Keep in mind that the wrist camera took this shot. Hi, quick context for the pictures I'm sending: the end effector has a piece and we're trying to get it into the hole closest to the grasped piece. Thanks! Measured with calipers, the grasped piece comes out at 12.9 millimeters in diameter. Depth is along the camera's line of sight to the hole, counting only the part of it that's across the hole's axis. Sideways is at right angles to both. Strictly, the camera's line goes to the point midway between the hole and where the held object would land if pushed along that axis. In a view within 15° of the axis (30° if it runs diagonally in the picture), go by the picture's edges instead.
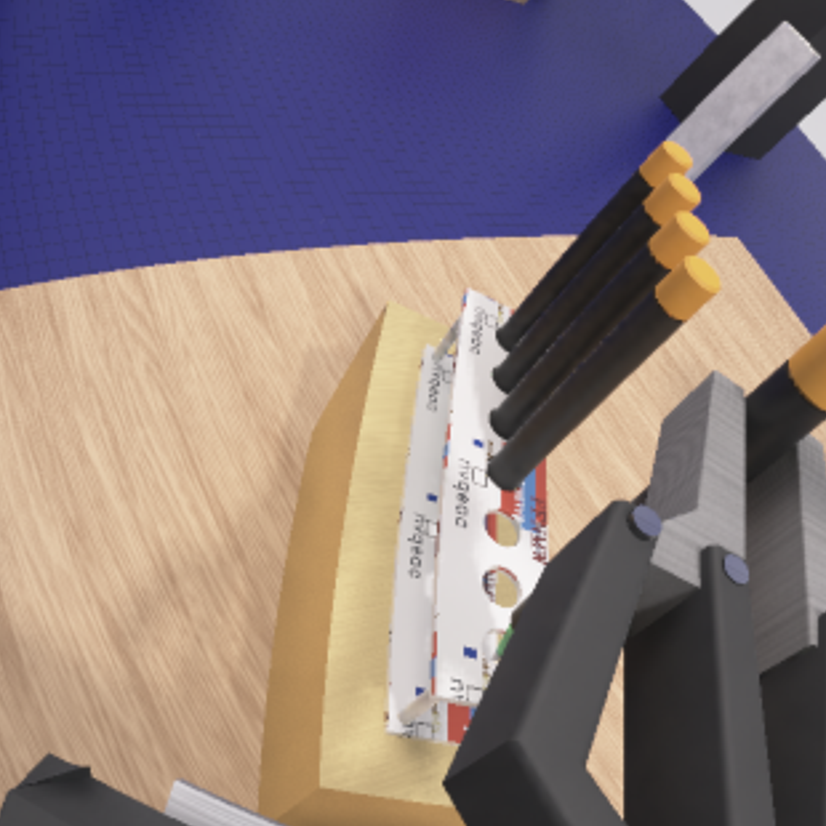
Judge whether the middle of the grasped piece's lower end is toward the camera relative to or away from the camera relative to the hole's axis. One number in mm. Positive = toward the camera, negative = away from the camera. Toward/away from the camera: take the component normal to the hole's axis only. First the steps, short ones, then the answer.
Leading end at (493,659), hole at (503,651)
Gap along the axis ≈ 3.3 mm
Pushed straight in, it lands at (488,663)
Its miss has a component of 19.5 px toward the camera
Scale that way ≈ 2.73 px/mm
Offset = 19.5 / 2.73 = 7.1 mm
So: +7.1
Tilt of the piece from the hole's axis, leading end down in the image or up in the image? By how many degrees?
2° down
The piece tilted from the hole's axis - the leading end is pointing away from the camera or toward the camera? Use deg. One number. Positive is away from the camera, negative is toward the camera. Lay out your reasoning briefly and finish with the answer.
Leading end at (493,659)
50 mm back along its center line: (583,581)
If it were straight, that would be at (590,586)
The difference has a component of 2.1 px toward the camera
At about 2.96 px/mm, that's 2.1 / 2.96 = 0.7 mm
Its back end leans asin(0.7 / 50) = 1° that way, so its leading end points away from the camera
So: +1
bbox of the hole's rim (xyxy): [482, 629, 524, 673]
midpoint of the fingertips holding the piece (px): (743,432)
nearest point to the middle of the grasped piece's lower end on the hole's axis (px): (508,647)
